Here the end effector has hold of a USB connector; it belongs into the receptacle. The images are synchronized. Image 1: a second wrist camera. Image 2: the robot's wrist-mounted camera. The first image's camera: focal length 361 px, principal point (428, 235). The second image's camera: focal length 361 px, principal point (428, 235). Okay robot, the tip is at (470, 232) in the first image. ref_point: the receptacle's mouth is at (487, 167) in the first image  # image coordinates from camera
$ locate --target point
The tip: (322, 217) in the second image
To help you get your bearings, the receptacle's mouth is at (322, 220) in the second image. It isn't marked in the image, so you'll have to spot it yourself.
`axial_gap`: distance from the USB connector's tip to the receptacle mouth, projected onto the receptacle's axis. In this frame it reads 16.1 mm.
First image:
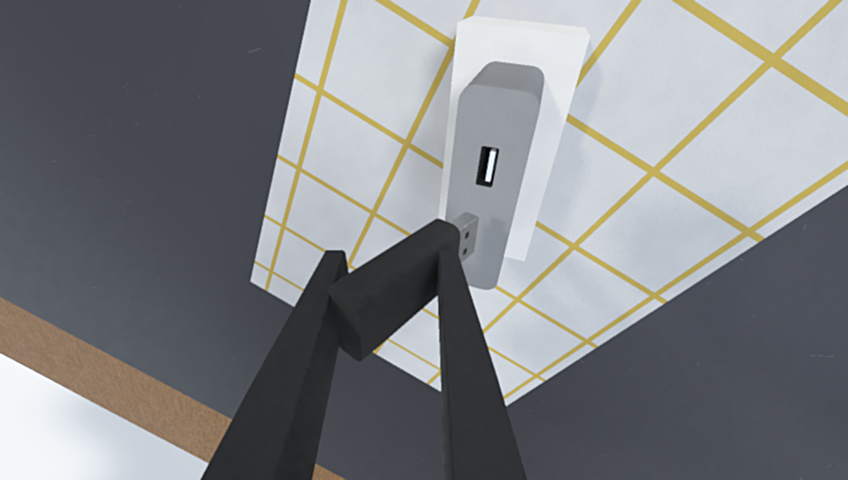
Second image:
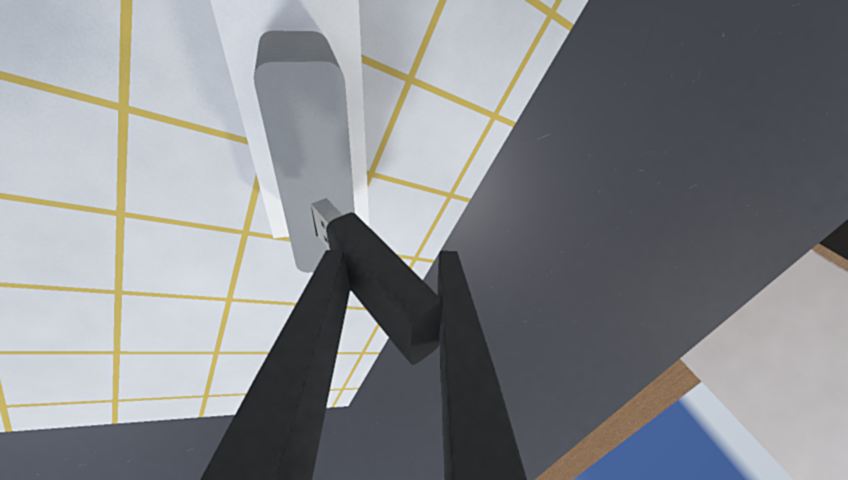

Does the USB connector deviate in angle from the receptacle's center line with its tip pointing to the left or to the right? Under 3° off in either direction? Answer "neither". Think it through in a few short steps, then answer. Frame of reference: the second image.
Tip at (322, 217)
30 mm back along its center line: (383, 286)
If it were straight, that would be at (335, 299)
The difference has a component of 50.3 px to the right
At about 4.61 px/mm, that's 50.3 / 4.61 = 10.9 mm
Its tail end leans asin(10.9 / 30) = 21° that way, so its tip points to the left
Final answer: Left

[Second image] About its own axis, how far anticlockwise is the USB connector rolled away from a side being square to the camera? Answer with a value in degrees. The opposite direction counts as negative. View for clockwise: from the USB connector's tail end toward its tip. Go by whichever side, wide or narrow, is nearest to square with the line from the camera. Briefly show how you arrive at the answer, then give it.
Across its tip, its midline runs from (314, 220) to (329, 214)
Square to the camera, that would run from (315, 222) to (328, 212)
So it's rolled about 23° clockwise
Final answer: -23

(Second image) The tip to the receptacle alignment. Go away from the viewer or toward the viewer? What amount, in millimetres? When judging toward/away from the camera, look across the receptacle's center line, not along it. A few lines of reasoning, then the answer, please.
The second image: tip at (322, 217), receptacle at (322, 220)
The first image: tip at (470, 232), receptacle at (487, 167)
Let g be the gap along the axis, d the offset away from the second image's camera, and s the offset to the right in the second image
s ≈ 0.2 mm
In the second image it looks -0.9 mm out along the axis: 0.59 g + 0.8 d = -0.9
In the first image it looks 18.4 mm out along the axis: 0.42 g - 0.89 d + 0.18 s = 18.4
Solving: g = 16.1 mm, d = -13.0 mm
Final answer: 13.0 mm away

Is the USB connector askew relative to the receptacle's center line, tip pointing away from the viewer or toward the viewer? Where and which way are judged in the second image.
Toward
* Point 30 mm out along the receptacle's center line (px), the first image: (466, 219)
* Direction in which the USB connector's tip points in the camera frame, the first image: [0.61, -0.41, 0.68]
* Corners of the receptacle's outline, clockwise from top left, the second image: (310, 205), (328, 203), (332, 234), (316, 236)
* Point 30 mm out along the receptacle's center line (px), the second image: (332, 286)
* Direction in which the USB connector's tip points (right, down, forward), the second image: [-0.63, -0.55, 0.55]
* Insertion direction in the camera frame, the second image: [-0.31, -0.62, 0.72]
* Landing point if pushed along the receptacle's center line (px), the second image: (317, 186)
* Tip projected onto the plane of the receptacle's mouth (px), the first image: (480, 204)

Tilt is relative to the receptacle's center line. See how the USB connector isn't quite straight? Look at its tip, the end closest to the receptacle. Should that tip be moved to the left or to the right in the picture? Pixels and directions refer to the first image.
Left

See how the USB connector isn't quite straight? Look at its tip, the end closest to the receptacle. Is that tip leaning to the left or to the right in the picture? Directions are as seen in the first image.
Right
